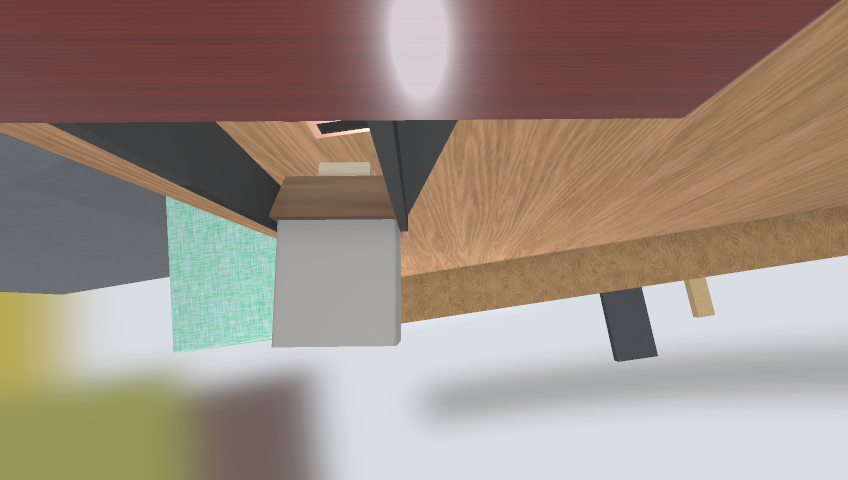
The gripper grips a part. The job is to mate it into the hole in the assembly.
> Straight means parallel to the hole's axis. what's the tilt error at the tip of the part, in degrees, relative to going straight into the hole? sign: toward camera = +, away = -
+2°

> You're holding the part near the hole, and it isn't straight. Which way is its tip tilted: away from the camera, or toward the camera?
toward

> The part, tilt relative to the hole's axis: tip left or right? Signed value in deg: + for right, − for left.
8

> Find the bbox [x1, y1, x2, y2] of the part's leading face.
[320, 162, 370, 167]

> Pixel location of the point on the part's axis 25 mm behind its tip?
(344, 225)

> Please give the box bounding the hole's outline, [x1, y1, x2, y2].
[317, 116, 376, 133]

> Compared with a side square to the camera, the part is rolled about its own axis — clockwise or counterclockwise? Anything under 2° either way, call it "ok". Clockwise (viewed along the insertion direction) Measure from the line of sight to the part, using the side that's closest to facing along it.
counterclockwise

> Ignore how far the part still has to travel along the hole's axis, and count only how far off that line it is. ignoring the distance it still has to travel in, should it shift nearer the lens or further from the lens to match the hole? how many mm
further from the lens, 2 mm

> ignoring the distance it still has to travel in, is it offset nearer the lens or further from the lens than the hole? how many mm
nearer the lens, 2 mm

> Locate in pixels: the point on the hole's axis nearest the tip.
(353, 165)

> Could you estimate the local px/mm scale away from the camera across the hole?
1.1

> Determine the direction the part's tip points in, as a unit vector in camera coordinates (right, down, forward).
[-0.01, -0.99, 0.17]

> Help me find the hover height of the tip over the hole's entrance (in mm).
18

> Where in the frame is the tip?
(345, 164)

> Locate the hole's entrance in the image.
(348, 125)

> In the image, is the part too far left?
Yes

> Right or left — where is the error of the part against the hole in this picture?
Left

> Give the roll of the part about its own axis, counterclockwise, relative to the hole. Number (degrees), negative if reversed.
0

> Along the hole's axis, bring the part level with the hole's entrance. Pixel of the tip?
(340, 123)

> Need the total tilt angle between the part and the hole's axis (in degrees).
8
